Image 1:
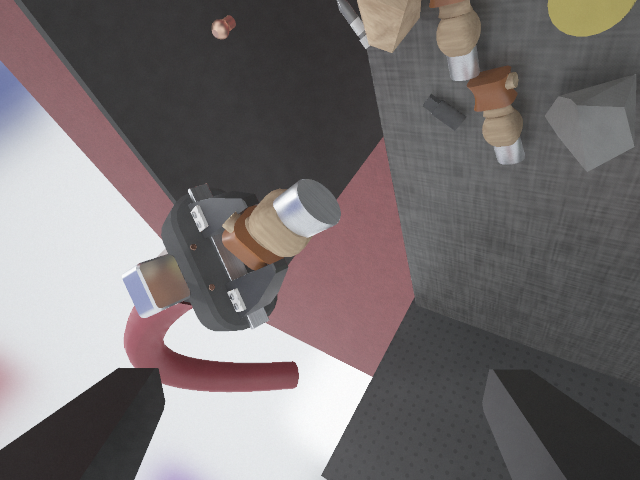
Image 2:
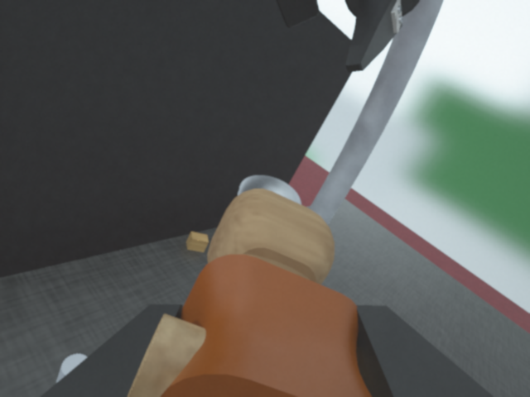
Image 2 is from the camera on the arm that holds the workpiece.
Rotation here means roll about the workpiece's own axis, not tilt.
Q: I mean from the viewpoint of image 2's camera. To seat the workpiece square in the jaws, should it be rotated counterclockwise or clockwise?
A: counterclockwise
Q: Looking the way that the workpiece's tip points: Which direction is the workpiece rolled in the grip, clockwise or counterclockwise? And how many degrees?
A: 26° clockwise
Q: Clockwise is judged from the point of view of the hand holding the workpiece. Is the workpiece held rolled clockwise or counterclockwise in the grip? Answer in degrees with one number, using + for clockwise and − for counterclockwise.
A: 26
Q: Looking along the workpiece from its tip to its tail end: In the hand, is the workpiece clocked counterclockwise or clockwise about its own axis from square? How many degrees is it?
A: 26° counterclockwise
